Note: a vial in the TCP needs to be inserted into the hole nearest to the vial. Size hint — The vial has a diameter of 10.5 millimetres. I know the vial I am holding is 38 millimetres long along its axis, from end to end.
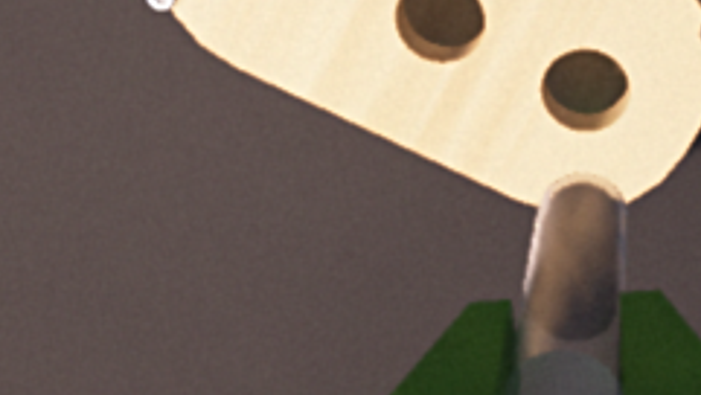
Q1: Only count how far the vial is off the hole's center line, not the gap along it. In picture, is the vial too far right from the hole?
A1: Yes

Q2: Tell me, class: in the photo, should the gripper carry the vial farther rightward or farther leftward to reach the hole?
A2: It should carry it farther leftward.
